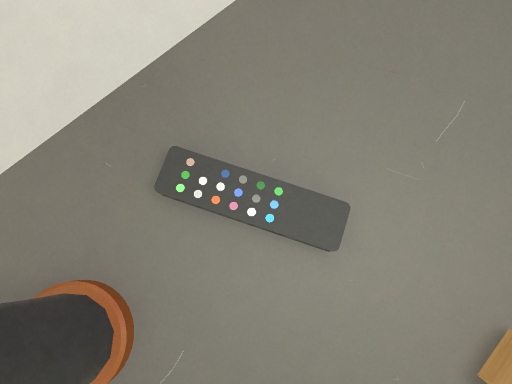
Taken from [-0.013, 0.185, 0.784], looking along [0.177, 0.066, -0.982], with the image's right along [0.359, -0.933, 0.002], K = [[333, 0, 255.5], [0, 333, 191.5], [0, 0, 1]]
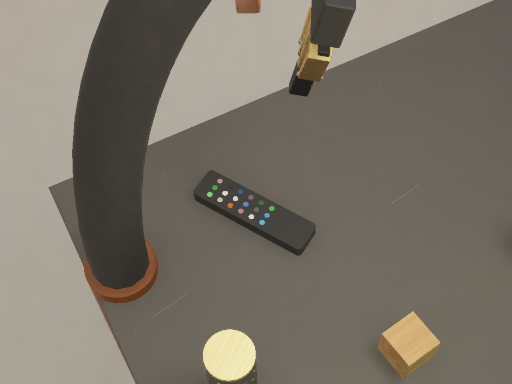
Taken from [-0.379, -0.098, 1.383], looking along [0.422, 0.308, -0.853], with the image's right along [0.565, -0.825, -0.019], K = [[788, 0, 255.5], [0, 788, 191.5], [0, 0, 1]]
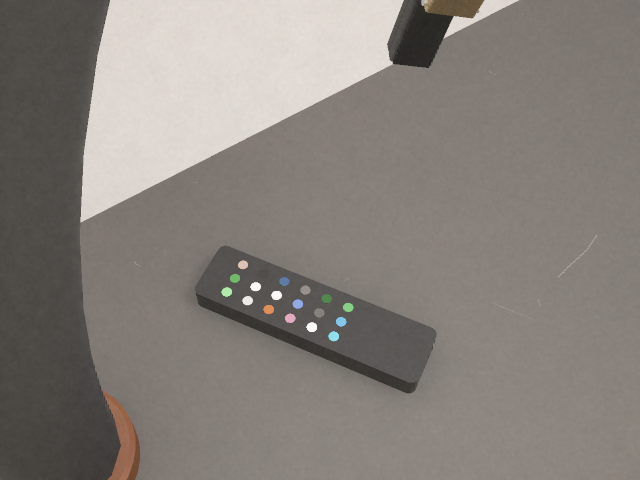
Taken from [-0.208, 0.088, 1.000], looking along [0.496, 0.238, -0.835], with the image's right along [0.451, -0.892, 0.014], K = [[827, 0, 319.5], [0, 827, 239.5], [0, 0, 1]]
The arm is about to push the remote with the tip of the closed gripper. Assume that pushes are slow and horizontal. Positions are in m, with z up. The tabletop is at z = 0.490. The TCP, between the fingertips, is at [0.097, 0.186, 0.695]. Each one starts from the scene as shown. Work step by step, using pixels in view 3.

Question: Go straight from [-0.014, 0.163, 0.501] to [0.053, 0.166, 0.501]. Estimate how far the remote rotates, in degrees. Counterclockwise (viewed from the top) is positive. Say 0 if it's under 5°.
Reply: Center of mass: [313, 316]
Path: [341, 398] to [380, 314]
Looking along the push, its line passes 0.041 m right of the center of mass.
Pushing on the right turns it counterclockwise.
Answer: 31

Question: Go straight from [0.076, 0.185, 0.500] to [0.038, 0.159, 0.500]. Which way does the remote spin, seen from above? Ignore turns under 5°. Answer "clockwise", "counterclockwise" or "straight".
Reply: Center of mass: [313, 316]
Path: [368, 277] to [380, 336]
Looking along the push, its line passes 0.042 m left of the center of mass.
Pushing on the left turns it clockwise.
Answer: clockwise

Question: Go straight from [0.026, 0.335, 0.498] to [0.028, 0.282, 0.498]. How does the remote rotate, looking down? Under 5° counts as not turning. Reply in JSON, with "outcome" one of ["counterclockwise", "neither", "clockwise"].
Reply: Center of mass: [313, 316]
Path: [150, 250] to [215, 276]
The line of the push goes through the center of mass.
That leaves almost no lever to turn it.
Answer: {"outcome": "neither"}

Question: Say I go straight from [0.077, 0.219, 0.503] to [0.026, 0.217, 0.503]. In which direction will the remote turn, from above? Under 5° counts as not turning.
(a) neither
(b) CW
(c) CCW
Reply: Center of mass: [313, 316]
Path: [326, 255] to [295, 313]
Looking along the push, its line passes 0.011 m right of the center of mass.
Pushing on the right turns it counterclockwise.
Answer: c

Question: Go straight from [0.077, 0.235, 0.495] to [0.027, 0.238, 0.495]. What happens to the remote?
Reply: Center of mass: [313, 316]
Path: [306, 253] to [269, 305]
Looking along the push, its line passes 0.032 m right of the center of mass.
Pushing on the right turns it counterclockwise.
Answer: It slides, and turns counterclockwise by about 20° (seen from above).

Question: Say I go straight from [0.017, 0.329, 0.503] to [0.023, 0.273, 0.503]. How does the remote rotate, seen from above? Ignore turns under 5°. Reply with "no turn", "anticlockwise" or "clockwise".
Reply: Center of mass: [313, 316]
Path: [149, 259] to [222, 284]
Looking along the push, its line passes 0.001 m right of the center of mass.
That leaves almost no lever to turn it.
Answer: no turn

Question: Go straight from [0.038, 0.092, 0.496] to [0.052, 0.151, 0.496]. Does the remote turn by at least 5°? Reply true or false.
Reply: Center of mass: [313, 316]
Path: [471, 380] to [398, 327]
Looking along the push, its line passes 0.032 m right of the center of mass.
Pushing on the right turns it counterclockwise.
Answer: true
